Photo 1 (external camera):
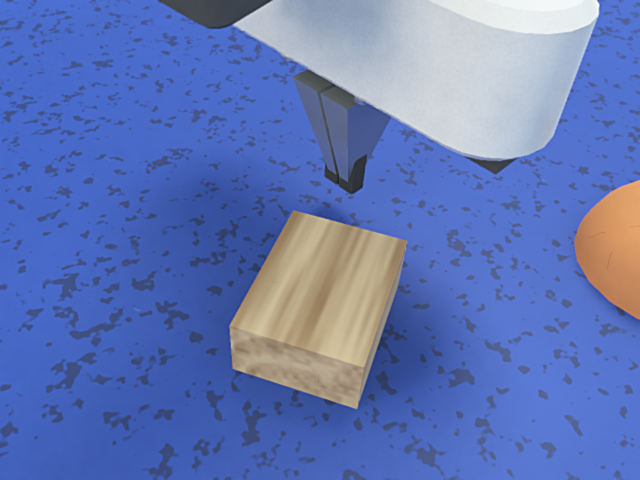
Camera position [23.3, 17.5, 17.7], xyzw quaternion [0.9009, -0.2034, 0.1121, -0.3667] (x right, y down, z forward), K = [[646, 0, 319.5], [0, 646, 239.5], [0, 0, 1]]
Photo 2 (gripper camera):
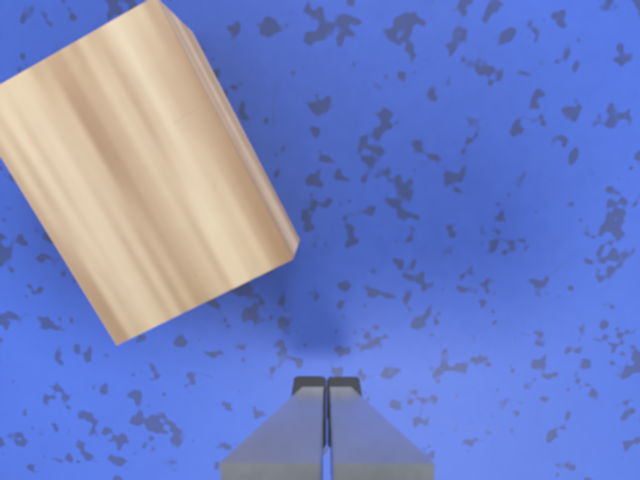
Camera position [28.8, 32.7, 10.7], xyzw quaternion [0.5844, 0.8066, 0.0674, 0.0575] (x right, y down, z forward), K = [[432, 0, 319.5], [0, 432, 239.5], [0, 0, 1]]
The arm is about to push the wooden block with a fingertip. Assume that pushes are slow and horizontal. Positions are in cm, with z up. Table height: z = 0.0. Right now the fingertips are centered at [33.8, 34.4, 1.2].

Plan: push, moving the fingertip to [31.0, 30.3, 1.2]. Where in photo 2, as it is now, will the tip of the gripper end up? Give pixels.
[193, 224]

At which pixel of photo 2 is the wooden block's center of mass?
[156, 180]

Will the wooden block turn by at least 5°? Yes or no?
No
